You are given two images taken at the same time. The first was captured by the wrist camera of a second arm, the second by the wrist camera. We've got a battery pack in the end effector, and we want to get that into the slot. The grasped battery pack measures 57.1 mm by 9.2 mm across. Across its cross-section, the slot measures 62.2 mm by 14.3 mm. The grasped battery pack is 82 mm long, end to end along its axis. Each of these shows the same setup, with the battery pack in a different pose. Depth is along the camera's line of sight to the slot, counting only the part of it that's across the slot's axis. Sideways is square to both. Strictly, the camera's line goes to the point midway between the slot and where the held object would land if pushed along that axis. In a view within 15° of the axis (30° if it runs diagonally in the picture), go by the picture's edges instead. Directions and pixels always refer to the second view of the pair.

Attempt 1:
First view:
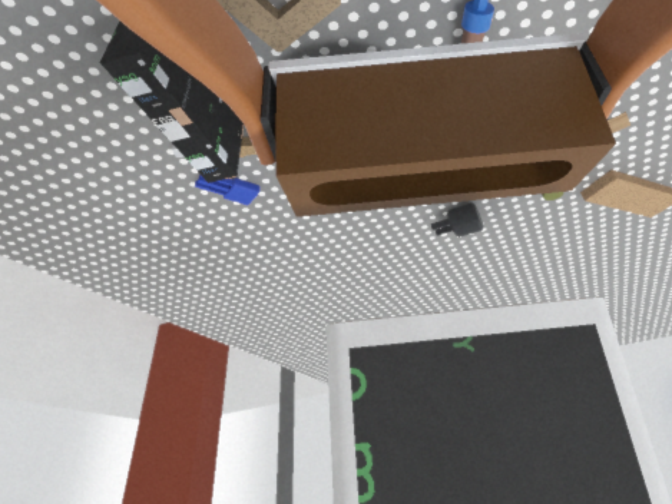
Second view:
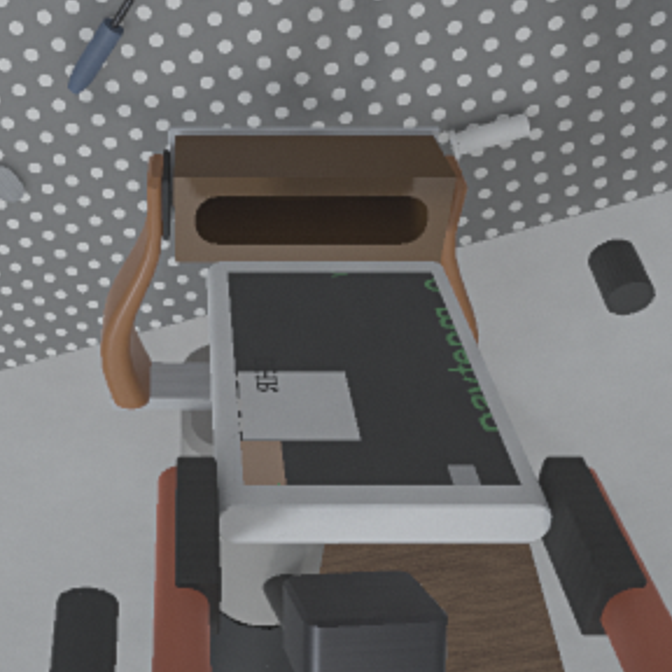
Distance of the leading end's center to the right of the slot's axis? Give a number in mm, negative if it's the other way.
0
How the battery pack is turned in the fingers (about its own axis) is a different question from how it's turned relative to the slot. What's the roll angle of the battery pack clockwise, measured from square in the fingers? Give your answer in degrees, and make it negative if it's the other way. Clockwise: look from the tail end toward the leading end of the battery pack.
0.0
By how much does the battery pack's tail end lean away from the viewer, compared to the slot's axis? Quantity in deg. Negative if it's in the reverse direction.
0.0
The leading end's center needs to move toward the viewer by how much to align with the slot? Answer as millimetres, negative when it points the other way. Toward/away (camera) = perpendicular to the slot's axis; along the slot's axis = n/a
0
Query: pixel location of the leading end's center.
(324, 277)
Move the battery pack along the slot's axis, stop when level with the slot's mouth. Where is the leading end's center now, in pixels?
(311, 220)
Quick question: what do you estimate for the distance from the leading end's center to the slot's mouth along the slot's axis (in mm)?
29

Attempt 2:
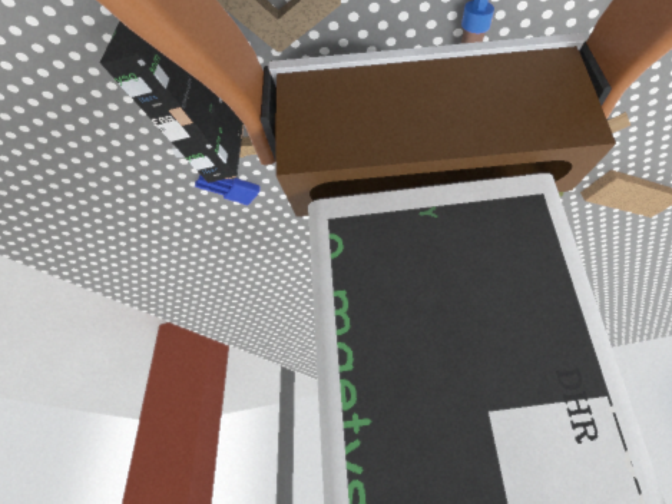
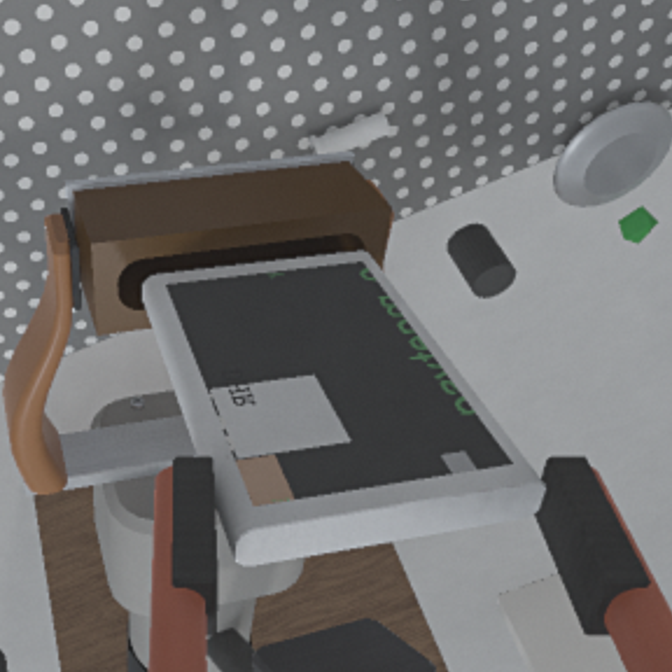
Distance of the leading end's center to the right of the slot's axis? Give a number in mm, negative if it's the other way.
2
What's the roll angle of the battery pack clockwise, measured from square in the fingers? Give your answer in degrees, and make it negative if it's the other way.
0.1
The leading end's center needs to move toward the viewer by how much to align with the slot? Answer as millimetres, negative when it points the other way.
2
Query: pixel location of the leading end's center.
(258, 278)
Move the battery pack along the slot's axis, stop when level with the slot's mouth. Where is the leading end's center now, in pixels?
(255, 273)
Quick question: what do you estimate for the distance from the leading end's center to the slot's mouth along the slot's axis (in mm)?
3

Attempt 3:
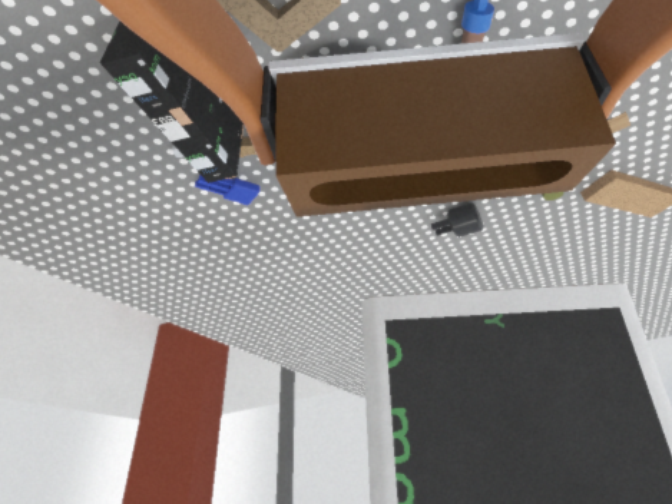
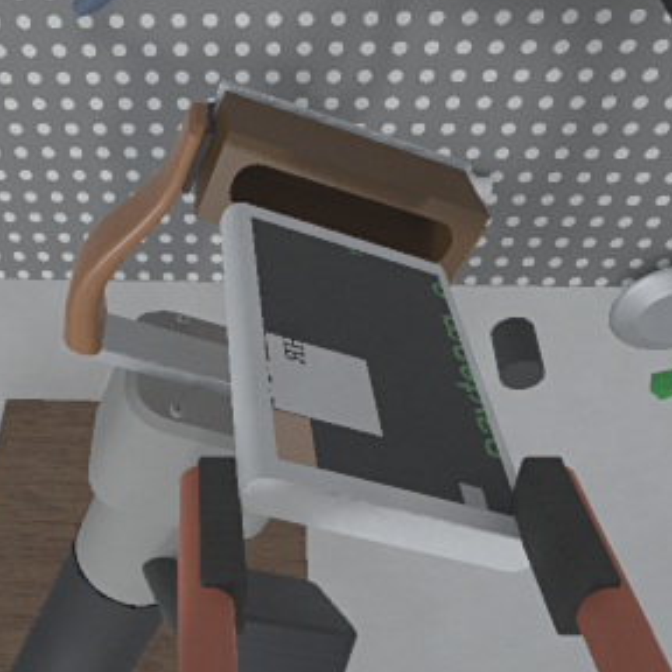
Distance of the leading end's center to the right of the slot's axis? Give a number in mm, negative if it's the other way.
-4
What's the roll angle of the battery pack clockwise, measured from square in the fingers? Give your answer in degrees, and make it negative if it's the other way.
20.3
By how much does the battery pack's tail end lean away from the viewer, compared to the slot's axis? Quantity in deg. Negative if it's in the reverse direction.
5.0
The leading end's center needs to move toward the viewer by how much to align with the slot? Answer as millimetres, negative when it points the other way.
-7
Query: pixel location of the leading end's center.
(334, 249)
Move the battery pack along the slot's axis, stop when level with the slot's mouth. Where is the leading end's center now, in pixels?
(321, 198)
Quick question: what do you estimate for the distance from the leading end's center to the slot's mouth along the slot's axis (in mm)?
26
